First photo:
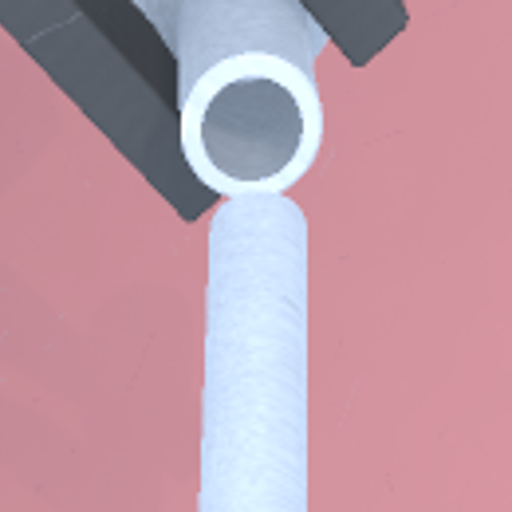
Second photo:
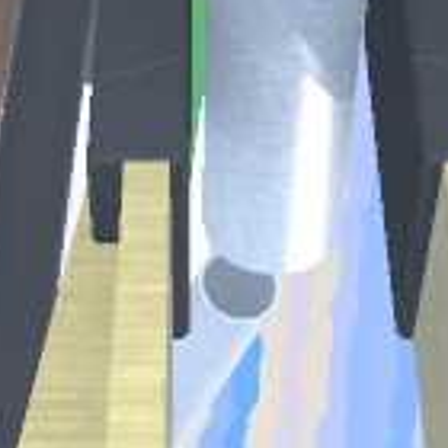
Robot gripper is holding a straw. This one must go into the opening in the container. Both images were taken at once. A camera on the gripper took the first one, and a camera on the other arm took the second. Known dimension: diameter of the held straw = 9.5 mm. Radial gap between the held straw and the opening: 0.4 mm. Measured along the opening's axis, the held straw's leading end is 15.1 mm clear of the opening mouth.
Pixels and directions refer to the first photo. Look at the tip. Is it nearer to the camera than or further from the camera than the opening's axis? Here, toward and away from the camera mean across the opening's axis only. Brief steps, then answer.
The first photo: tip at x=258, y=231, opening at x=251, y=129
The second photo: tip at x=239, y=284, opening at x=271, y=220
Let g be the gap along the axis, d the offset away from the first photo's camera, and s the offset to the right in the first photo
s ≈ -0.5 mm
In the first photo it looks 9.1 mm out along the axis: 0.33 g + 0.94 d = 9.1
In the second photo it looks 7.3 mm out along the axis: 0.64 g - 0.6 d - 0.48 s = 7.3
Solving: g = 15.1 mm, d = 4.4 mm
So: Further

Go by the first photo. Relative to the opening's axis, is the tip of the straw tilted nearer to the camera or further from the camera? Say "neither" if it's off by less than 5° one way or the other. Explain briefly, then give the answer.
If it were straight, the straw would be seen about 22° from end-on
It's seen about 39° from end-on
Its back end leans 39 - 22 = 17° further from the camera, so its tip points nearer to the camera
So: Nearer

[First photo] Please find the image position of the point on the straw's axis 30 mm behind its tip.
x=254, y=459

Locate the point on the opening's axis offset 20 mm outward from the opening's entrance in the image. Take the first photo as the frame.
x=260, y=205

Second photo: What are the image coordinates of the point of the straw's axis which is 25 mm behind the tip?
x=186, y=371

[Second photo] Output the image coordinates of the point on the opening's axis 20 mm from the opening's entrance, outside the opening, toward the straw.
x=264, y=335

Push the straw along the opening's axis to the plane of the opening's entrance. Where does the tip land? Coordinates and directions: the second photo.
x=242, y=195

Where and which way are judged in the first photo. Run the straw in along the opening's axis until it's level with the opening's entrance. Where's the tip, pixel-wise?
x=252, y=174

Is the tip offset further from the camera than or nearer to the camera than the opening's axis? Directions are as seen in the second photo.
Further

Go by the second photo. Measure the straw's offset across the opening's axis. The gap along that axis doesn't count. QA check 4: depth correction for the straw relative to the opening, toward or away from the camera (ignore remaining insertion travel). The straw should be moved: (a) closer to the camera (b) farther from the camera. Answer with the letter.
a
